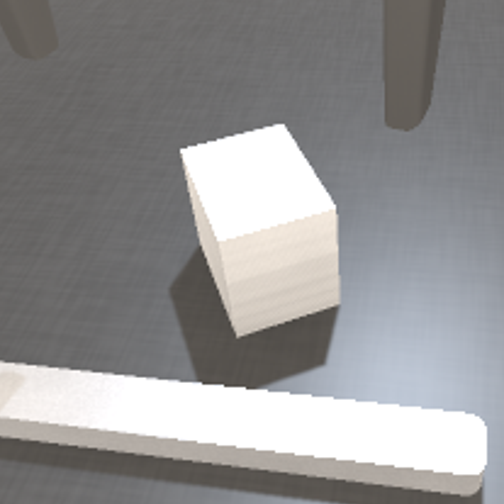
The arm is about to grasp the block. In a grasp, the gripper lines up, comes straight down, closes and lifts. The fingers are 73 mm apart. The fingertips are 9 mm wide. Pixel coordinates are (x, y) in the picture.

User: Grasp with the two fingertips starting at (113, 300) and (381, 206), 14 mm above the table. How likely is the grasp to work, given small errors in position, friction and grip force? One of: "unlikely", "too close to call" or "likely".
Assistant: likely
